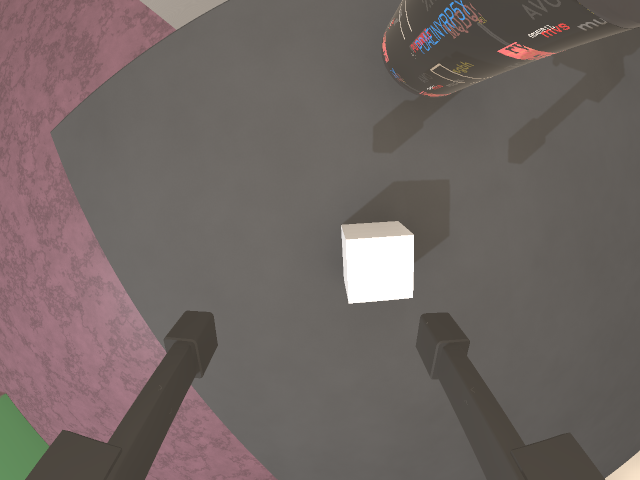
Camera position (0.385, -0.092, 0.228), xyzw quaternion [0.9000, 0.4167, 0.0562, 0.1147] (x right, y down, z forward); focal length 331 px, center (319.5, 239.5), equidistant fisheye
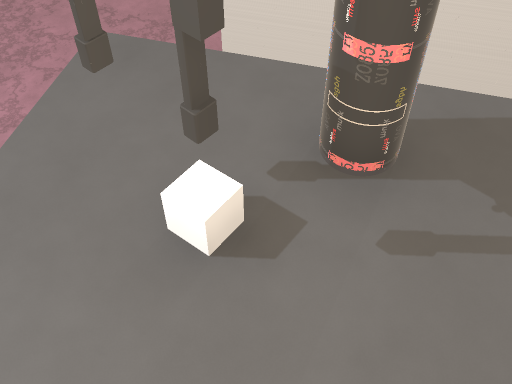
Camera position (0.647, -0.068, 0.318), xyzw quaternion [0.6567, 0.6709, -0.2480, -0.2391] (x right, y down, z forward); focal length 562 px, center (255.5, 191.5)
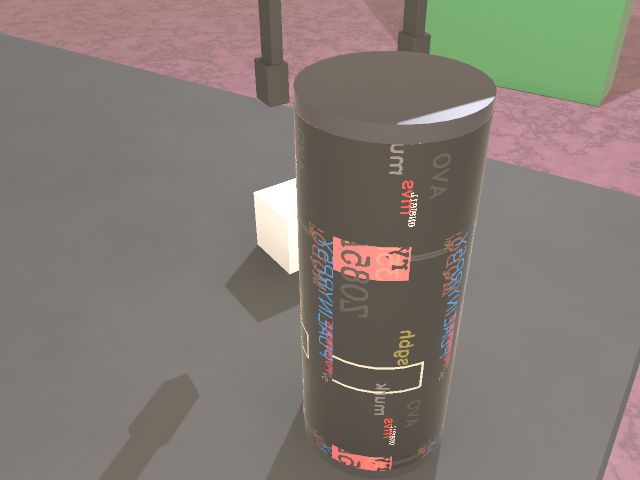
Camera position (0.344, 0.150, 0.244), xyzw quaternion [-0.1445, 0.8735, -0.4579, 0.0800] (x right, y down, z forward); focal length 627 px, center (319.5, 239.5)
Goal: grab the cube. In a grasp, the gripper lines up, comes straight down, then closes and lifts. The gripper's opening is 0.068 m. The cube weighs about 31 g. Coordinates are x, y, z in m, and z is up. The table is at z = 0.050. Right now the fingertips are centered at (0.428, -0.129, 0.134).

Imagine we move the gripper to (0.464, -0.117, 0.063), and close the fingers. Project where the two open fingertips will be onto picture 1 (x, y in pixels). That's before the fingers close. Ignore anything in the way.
(313, 297) and (433, 296)

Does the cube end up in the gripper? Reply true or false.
false

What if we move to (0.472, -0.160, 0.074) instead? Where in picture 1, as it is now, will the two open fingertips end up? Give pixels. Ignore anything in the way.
(266, 359) and (385, 358)

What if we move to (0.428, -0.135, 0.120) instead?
(216, 319) and (395, 322)

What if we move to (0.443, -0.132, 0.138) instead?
(237, 370) and (434, 368)

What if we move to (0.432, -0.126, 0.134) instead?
(230, 332) and (430, 332)

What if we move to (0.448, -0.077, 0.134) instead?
(376, 280) and (551, 275)

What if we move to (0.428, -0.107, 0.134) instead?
(261, 293) and (468, 291)

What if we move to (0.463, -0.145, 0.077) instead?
(273, 337) and (400, 336)
